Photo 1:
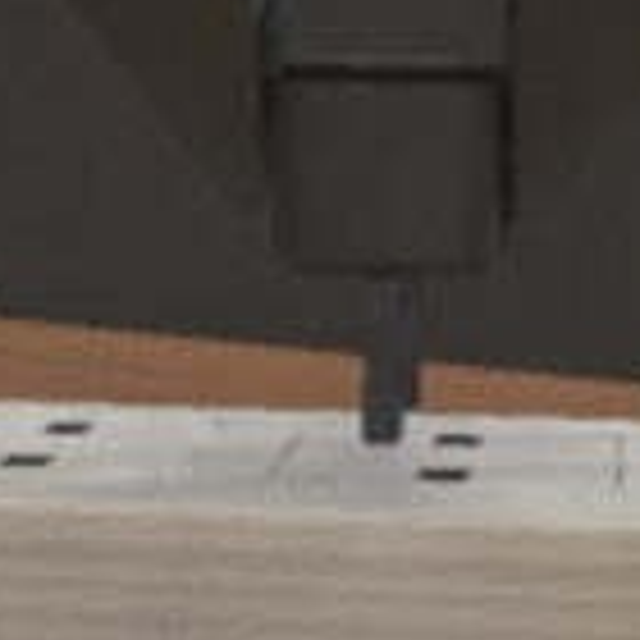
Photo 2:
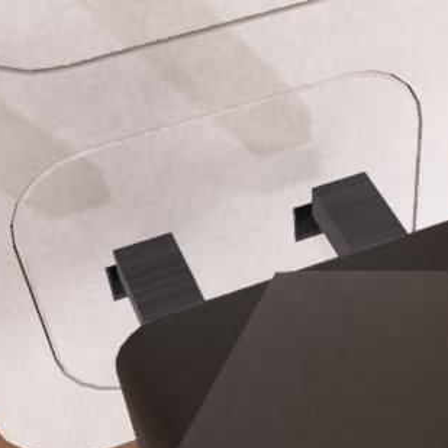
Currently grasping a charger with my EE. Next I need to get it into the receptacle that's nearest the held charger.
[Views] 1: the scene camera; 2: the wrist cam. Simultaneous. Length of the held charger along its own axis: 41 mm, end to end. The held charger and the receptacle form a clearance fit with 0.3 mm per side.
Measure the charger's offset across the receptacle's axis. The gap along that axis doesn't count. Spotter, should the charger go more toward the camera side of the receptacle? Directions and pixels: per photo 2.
No

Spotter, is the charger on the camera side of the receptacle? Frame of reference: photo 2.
Yes

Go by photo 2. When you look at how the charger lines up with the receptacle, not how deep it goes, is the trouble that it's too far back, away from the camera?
No
